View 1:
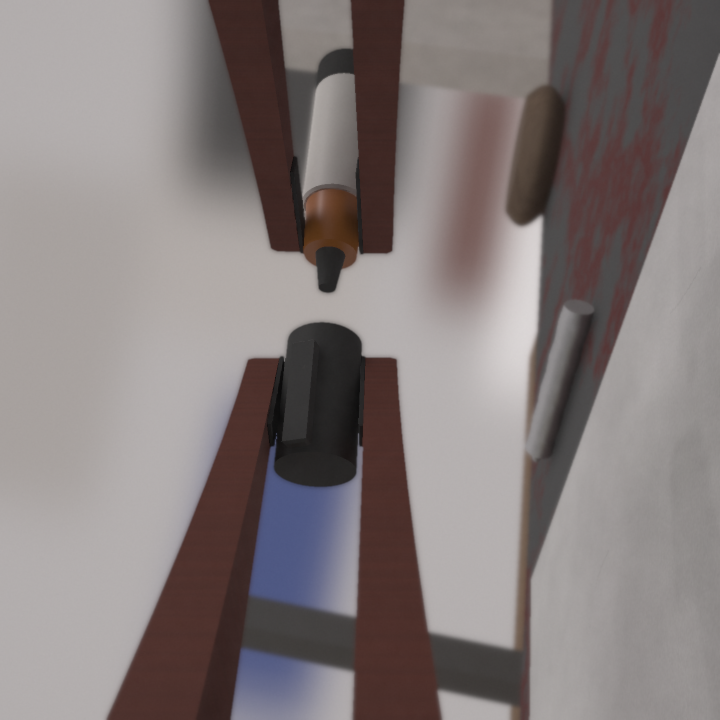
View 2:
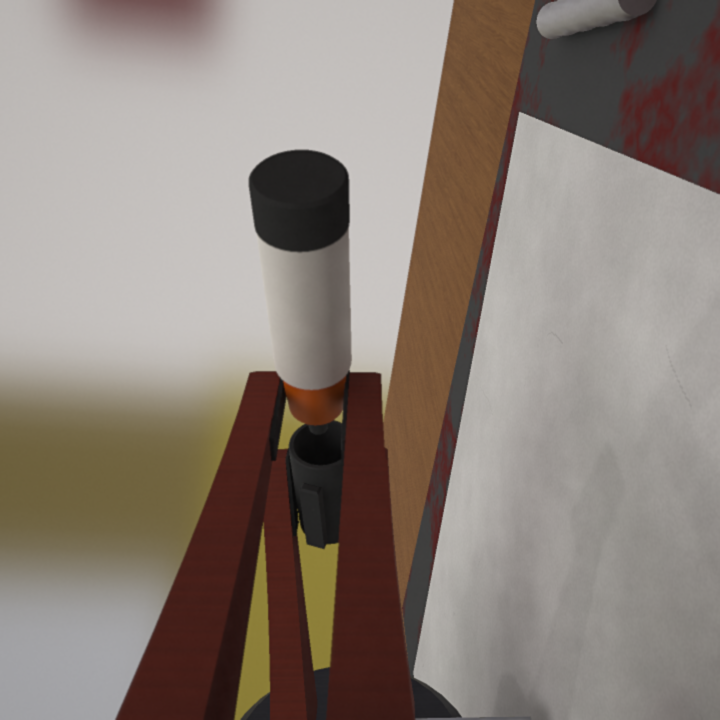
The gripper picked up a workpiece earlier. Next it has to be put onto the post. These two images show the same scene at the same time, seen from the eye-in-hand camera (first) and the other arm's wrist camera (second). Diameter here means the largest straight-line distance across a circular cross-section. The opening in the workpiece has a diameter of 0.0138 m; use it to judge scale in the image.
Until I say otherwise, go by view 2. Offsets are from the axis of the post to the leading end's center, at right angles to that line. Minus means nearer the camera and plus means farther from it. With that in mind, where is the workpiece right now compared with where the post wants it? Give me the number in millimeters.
+3.8 mm
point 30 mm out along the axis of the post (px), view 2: [324, 499]
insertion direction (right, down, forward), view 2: [-0.01, -0.67, -0.74]

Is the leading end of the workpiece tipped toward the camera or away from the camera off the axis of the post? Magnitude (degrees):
away, 6 degrees

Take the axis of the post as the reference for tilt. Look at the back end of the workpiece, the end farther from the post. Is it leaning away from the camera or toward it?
Toward it
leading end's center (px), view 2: [322, 442]

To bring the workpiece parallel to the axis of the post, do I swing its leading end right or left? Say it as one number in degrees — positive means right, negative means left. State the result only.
1
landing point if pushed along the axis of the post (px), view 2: [320, 413]
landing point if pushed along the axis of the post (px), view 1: [329, 298]
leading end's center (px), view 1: [324, 343]
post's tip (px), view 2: [318, 427]
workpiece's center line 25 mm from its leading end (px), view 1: [316, 448]

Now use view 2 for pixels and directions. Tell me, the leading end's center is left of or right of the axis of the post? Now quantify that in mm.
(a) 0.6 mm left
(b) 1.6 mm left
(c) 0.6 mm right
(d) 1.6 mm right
c

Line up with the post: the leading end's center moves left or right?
left
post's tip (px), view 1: [327, 288]
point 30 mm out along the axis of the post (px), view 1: [314, 417]
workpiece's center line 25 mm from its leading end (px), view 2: [329, 507]

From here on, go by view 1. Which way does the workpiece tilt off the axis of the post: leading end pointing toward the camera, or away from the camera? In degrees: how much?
away, 6 degrees

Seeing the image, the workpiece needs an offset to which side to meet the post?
The left

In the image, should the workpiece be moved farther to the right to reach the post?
No
